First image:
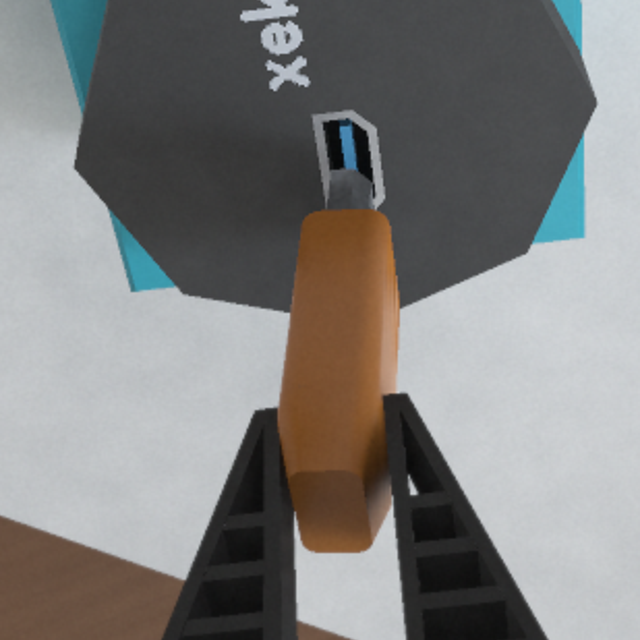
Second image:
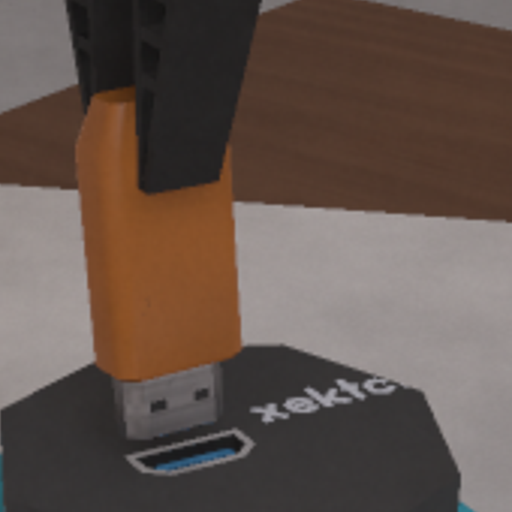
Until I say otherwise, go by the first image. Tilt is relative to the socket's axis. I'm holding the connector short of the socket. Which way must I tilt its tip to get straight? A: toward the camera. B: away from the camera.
B
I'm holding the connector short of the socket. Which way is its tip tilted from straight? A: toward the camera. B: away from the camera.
A
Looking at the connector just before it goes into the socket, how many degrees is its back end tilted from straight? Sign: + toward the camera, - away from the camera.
-2°
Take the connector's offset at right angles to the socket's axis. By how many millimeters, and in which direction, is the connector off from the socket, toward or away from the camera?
3.1 mm away from the camera
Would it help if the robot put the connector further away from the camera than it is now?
No
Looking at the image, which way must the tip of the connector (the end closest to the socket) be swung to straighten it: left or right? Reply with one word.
left
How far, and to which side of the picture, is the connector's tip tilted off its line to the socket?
7° to the right
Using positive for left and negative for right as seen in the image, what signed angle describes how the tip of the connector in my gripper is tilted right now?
-7°
